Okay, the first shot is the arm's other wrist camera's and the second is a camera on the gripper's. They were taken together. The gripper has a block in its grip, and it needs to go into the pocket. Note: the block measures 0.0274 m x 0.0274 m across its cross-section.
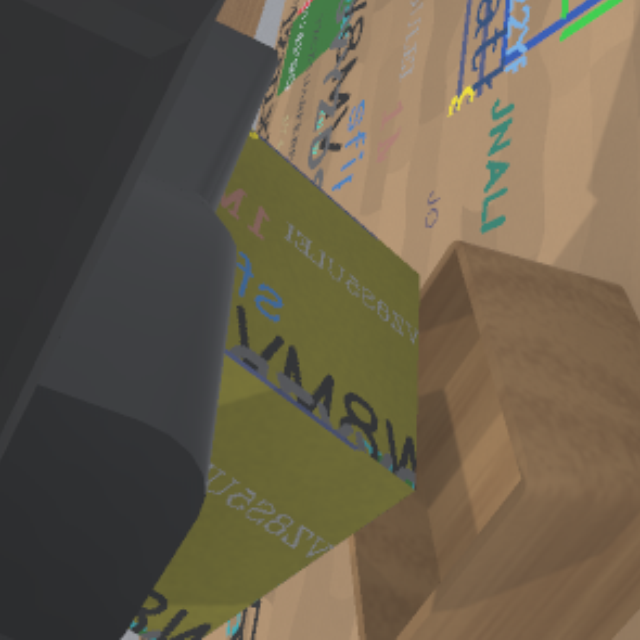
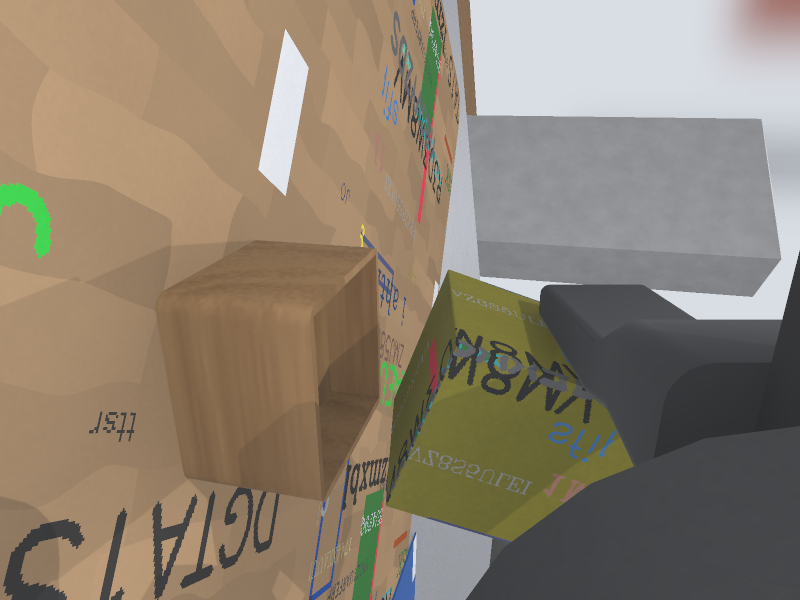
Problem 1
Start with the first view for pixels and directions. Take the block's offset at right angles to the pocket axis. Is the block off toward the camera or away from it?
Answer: toward

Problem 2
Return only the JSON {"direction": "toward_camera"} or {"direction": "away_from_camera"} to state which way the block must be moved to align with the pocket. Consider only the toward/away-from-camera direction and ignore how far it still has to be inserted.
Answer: {"direction": "away_from_camera"}

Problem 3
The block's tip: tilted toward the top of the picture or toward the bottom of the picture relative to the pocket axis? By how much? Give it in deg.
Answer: 22° down

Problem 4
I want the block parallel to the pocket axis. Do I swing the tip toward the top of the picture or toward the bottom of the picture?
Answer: Up

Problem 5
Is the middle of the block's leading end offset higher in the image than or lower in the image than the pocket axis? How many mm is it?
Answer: 1.5 mm lower

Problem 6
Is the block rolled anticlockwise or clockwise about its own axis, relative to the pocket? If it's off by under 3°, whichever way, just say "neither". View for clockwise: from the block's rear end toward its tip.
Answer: neither

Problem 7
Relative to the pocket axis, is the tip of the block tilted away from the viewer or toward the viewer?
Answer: Away
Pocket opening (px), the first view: (415, 444)
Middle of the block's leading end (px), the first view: (312, 445)
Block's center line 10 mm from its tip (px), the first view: (234, 388)
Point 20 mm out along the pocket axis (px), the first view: (226, 416)
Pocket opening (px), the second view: (352, 364)
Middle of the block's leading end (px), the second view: (419, 377)
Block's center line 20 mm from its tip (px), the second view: (537, 416)
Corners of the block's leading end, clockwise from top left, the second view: (448, 269), (457, 344), (385, 505), (393, 399)
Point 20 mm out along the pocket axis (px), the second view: (475, 378)
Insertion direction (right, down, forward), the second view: [-0.97, -0.08, 0.22]
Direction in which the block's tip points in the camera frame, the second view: [-0.94, -0.32, -0.11]
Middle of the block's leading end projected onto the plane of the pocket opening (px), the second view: (348, 369)
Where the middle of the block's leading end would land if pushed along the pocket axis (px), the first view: (417, 461)
